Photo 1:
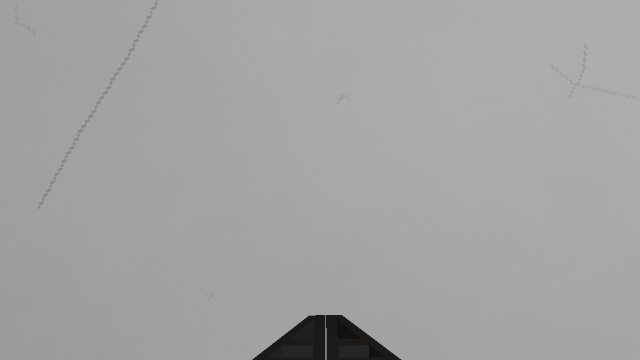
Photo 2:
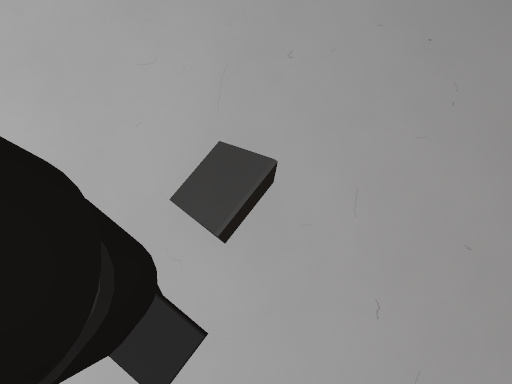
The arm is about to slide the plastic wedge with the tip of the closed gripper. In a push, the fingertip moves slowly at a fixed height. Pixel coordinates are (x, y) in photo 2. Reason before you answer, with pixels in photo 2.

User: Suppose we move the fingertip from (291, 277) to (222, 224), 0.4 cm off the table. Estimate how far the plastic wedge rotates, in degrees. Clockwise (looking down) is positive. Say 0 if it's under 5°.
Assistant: Center of mass: (228, 192)
Looking along the push, its line passes 1.5 cm left of the center of mass.
Pushing on the left turns it clockwise.
Answer: 44
